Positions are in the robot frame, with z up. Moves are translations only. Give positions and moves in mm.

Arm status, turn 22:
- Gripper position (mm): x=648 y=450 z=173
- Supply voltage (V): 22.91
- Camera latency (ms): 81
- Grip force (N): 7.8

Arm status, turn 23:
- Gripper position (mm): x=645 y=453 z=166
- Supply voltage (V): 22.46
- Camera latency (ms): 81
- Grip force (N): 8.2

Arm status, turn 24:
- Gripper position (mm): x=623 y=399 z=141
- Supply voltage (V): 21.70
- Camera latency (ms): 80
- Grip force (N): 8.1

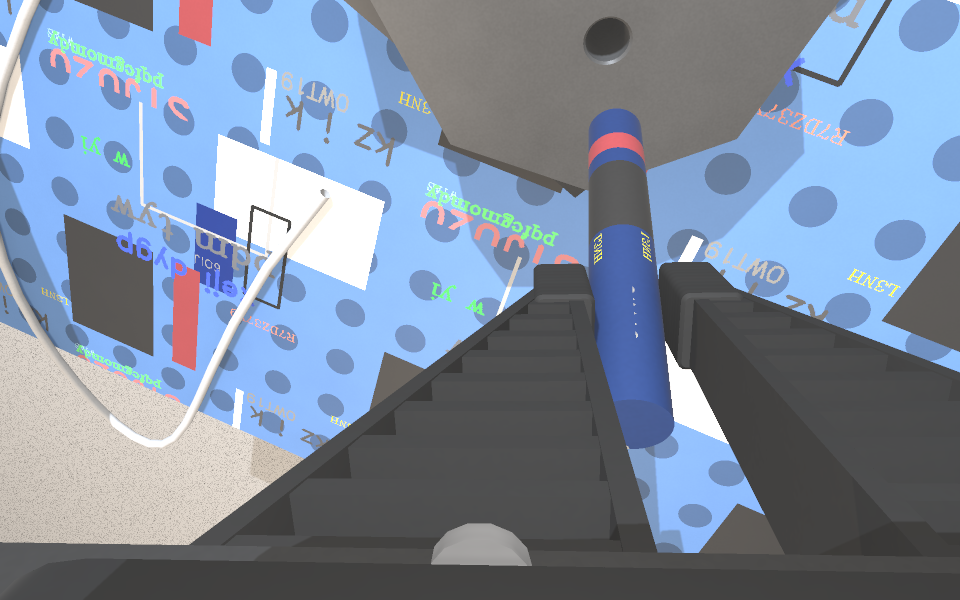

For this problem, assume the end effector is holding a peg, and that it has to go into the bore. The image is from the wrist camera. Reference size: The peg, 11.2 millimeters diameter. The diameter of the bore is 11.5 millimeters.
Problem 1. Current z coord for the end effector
141 mm
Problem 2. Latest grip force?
8.1 N
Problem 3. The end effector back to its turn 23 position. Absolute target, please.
x=645 y=453 z=166
